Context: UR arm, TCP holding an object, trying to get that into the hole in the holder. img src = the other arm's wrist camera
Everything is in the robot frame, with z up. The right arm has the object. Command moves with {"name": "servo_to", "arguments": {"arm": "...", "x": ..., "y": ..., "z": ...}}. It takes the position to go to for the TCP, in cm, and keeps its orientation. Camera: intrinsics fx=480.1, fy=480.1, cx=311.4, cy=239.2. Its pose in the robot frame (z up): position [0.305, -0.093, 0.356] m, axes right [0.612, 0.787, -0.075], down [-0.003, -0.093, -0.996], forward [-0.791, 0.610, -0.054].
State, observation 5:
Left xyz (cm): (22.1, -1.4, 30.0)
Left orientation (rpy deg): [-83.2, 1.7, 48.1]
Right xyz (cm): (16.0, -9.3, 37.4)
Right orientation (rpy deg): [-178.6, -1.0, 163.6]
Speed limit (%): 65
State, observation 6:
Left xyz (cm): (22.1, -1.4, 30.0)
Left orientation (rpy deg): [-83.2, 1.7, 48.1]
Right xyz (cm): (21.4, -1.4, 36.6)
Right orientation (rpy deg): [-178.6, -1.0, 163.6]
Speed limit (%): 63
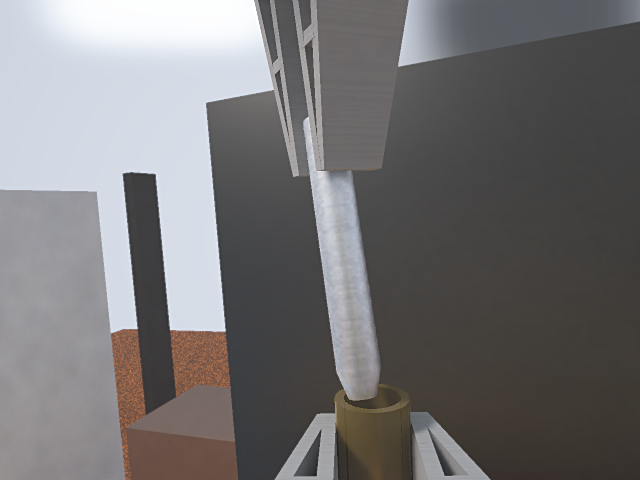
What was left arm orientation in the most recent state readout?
[-83.2, 1.7, 48.1]
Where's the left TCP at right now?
(22.1, -1.4, 30.0)
